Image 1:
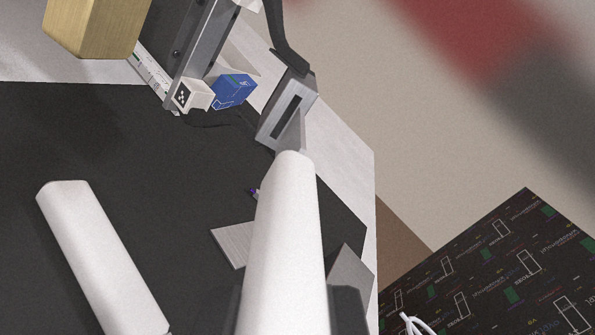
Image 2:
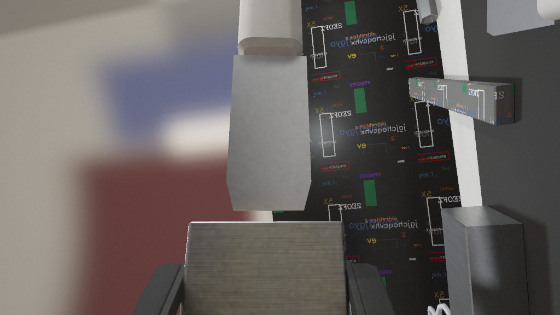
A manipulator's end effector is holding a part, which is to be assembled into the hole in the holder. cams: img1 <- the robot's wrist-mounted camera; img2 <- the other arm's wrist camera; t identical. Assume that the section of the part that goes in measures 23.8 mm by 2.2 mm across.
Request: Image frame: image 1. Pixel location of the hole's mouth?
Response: (285, 117)

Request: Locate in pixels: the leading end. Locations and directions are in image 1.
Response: (290, 124)

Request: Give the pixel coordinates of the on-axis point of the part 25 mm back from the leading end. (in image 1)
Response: (288, 145)

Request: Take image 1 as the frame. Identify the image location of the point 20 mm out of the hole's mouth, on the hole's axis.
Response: (284, 133)

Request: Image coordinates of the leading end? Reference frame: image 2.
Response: (268, 210)

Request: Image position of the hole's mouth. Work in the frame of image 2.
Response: (267, 226)

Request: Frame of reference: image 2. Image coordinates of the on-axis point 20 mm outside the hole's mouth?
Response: (268, 155)

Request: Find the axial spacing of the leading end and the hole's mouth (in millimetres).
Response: 5.0

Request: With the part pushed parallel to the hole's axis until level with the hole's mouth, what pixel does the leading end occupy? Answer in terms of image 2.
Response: (268, 228)

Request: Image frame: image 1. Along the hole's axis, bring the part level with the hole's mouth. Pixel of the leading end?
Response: (290, 120)

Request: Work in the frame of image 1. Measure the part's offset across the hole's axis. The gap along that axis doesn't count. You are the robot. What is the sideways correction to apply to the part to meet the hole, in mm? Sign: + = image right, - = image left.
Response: -2.5 mm

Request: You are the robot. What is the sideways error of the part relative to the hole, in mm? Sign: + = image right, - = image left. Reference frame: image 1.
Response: +2.5 mm

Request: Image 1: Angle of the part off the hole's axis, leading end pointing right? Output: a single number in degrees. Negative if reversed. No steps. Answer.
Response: 0

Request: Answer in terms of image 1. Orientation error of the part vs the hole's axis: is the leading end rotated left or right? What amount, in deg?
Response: 0°

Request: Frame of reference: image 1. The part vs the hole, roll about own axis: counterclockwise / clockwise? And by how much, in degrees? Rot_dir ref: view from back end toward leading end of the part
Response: 3° counterclockwise

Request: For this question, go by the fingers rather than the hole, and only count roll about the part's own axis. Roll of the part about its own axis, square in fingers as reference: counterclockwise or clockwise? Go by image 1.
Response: Clockwise

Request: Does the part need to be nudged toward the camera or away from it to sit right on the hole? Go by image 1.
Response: Toward it

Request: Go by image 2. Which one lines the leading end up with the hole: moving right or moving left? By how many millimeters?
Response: 0.2 mm left
